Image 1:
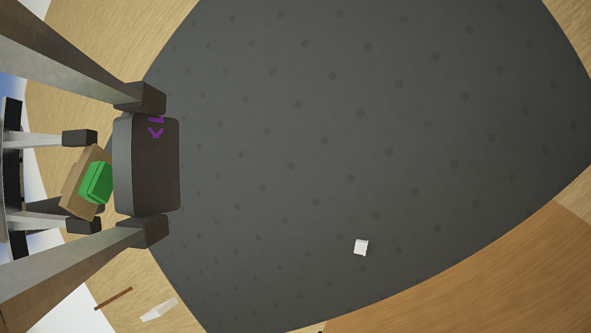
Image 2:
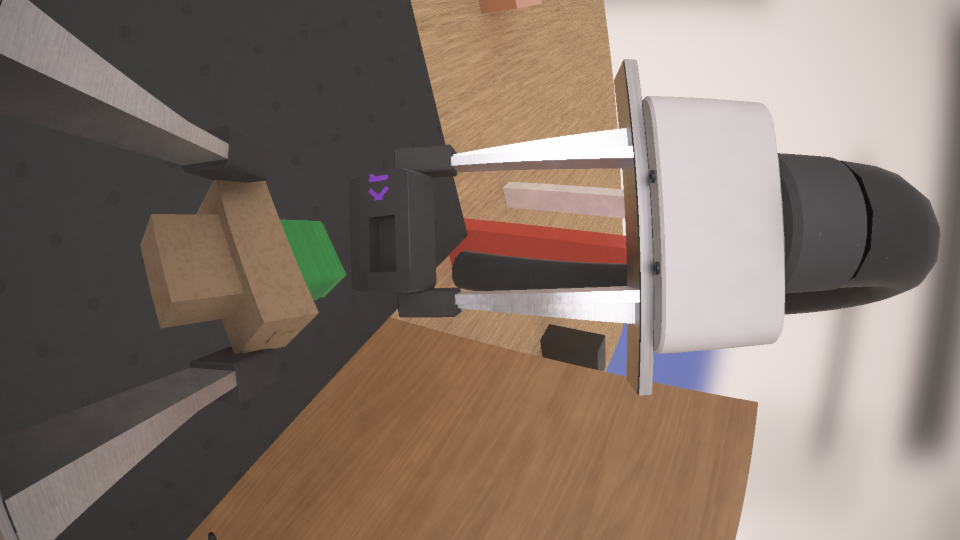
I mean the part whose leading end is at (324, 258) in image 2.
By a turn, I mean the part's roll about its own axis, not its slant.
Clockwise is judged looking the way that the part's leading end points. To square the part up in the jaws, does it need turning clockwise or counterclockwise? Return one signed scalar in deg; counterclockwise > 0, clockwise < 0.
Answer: -32
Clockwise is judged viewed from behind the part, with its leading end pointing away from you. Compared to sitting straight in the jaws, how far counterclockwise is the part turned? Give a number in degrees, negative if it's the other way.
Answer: 32
